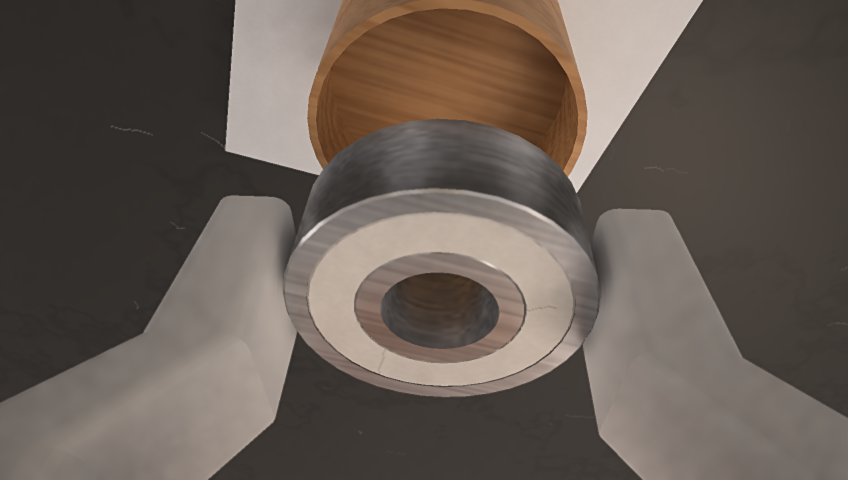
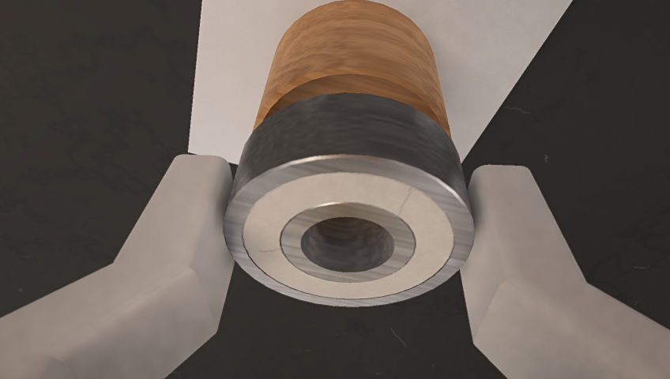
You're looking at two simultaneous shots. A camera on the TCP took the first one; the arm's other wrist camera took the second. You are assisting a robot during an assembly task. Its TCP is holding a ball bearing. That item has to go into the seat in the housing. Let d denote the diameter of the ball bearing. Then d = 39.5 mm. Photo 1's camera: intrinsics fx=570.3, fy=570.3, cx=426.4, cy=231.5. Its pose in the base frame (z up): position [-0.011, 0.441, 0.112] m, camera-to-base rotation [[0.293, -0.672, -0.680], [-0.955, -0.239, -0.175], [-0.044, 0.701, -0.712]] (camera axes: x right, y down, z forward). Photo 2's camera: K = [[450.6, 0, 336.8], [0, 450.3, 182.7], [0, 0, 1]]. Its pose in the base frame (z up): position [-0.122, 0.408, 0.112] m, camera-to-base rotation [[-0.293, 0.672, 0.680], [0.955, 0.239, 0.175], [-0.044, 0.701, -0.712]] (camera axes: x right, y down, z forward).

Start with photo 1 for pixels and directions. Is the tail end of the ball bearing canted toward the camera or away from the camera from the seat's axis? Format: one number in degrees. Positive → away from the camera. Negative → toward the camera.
-1.9
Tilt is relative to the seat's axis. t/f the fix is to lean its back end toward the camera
false
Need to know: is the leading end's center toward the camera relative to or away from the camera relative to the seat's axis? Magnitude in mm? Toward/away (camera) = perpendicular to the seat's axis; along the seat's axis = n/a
Away, 6.8 mm
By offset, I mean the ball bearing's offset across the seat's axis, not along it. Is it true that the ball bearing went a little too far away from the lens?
Yes
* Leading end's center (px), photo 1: (442, 238)
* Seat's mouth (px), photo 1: (445, 136)
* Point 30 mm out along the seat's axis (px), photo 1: (440, 284)
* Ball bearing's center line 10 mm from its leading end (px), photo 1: (440, 290)
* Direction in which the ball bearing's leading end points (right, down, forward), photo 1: [0.05, -0.68, 0.73]
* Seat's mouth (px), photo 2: (350, 155)
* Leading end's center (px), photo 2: (349, 183)
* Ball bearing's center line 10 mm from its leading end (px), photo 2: (348, 227)
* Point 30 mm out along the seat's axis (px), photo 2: (346, 273)
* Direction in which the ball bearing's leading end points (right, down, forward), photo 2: [0.04, -0.72, 0.69]
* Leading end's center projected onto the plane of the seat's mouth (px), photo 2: (351, 130)
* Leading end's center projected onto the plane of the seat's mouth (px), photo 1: (445, 170)
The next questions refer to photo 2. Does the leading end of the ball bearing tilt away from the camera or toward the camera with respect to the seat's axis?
Toward
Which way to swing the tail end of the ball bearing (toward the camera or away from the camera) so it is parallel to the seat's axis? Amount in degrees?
Toward, 1.9 deg
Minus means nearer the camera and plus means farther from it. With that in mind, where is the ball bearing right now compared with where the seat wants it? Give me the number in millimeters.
-6.8 mm
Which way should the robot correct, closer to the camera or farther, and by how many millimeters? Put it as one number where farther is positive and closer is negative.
+6.8 mm
